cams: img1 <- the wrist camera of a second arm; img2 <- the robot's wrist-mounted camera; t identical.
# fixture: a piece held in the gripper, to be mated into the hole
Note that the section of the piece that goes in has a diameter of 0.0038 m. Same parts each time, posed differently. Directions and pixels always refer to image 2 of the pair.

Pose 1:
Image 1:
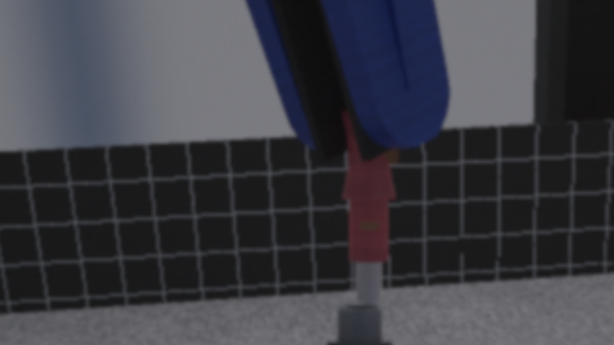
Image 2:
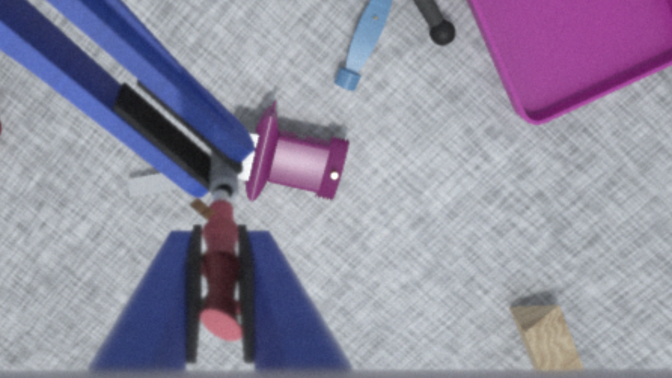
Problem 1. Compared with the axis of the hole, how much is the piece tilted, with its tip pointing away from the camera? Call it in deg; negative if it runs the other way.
0

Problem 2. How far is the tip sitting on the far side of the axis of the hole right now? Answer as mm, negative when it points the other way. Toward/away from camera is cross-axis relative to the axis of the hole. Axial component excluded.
1.0

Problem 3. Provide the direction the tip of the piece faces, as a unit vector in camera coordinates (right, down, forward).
[0.00, -0.48, 0.88]

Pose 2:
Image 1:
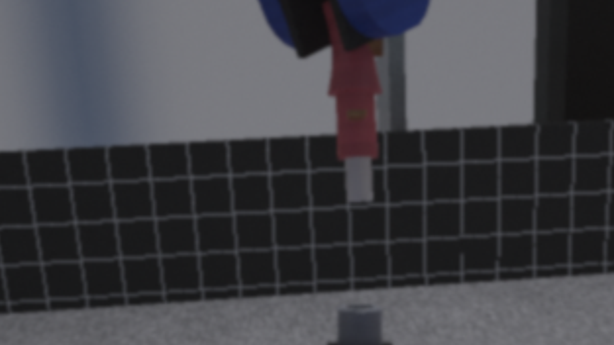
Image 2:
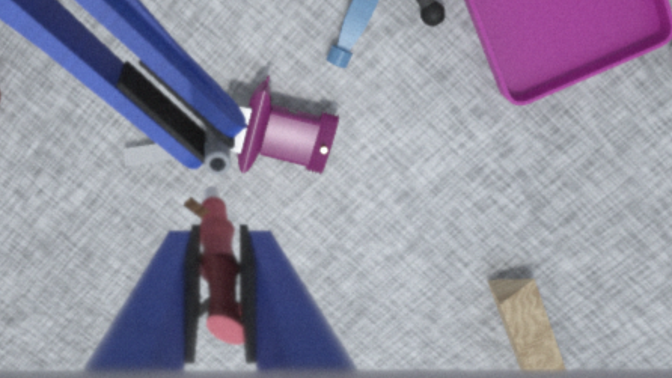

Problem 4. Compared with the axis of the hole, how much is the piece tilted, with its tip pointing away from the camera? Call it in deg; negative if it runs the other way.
0

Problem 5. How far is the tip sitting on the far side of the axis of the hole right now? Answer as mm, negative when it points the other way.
-1.5

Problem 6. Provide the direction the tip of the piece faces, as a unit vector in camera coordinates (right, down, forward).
[-0.07, -0.52, 0.85]
